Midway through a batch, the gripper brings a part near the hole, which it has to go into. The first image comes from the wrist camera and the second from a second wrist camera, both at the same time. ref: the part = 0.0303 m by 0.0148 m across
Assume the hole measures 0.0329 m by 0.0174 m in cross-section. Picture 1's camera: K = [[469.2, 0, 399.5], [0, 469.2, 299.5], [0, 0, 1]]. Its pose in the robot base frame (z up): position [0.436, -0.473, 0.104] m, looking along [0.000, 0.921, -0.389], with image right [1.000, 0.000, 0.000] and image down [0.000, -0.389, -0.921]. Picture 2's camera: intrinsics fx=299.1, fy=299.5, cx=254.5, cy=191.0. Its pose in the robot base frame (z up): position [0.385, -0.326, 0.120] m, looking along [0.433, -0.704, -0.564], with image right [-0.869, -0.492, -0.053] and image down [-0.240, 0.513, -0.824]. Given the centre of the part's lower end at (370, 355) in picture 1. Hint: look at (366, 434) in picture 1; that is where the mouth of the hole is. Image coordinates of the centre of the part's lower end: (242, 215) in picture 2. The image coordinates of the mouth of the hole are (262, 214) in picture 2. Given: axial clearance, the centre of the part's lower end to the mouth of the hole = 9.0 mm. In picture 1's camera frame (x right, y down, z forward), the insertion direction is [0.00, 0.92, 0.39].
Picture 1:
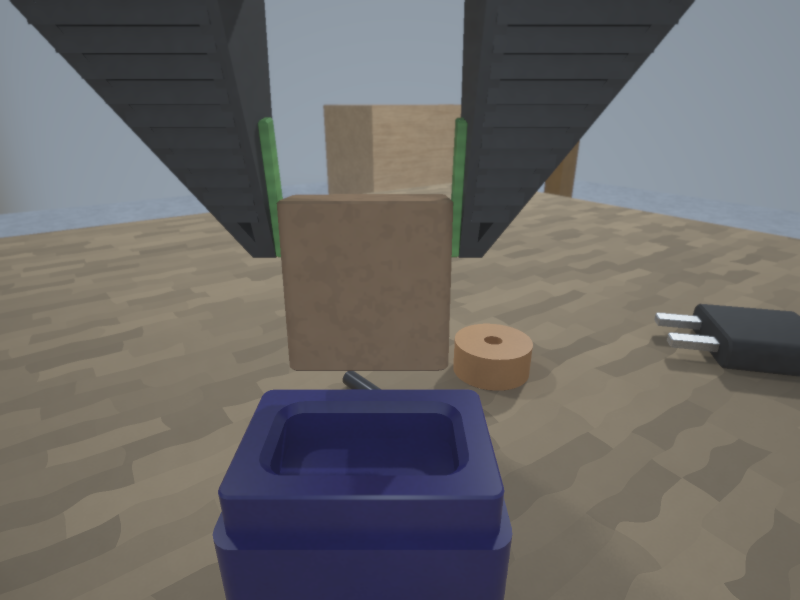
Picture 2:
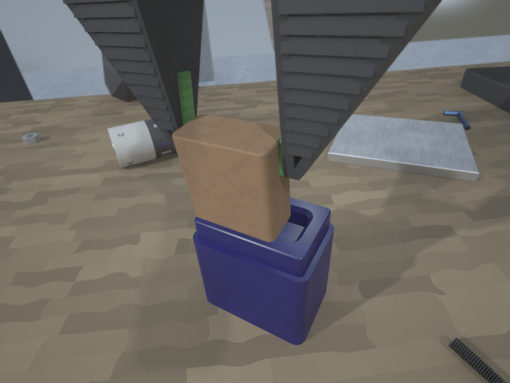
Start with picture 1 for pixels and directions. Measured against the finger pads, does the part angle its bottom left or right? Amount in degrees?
0°
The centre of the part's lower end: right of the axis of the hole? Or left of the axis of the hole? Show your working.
Bottom at (370, 355), hole at (366, 434)
Gap along the axis ≈ 9.0 mm
Pushed straight in, it lands at (371, 393)
Its miss has a component of 6.5 px right
Scale that way ≈ 5.1 px/mm
Offset = 6.5 / 5.1 = 1.3 mm
Final answer: Right
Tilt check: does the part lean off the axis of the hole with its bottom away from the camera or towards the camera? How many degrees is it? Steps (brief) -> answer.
If it were straight, the part would be seen about 60° from end-on
It's seen about 66° from end-on
Its back end leans 66 - 60 = 6° away from the camera, so its bottom points towards the camera
Final answer: Towards, 6°
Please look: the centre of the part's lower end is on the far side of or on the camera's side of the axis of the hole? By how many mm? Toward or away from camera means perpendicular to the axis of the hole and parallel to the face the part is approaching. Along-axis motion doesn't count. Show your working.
Picture 1: bottom at (370, 355), hole at (366, 434)
Picture 2: bottom at (242, 215), hole at (262, 214)
Let g be the gap along the axis, d the offset away from picture 1's camera, and s the offset to the right in picture 1
s ≈ 1.3 mm
In picture 1 it looks 15.2 mm out along the axis: 0.78 g + 0.63 d - 0.01 s = 15.2
In picture 2 it looks 0.1 mm out along the axis: 0.78 g - 0.56 d + 0.27 s = 0.1
Solving: g = 9.0 mm, d = 13.0 mm
Final answer: Far side, 13.0 mm
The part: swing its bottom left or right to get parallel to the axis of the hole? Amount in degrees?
0°
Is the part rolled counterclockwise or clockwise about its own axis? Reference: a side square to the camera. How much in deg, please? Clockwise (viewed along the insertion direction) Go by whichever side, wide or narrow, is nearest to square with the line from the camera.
Clockwise, 4°
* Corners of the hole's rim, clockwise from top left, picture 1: (287, 406), (451, 406), (461, 468), (264, 468)
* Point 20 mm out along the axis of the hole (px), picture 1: (363, 337)
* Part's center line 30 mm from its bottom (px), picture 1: (367, 204)
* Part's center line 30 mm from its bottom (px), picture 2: (228, 135)
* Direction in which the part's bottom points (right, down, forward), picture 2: [0.10, 0.77, 0.63]
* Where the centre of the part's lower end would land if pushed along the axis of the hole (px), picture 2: (244, 234)
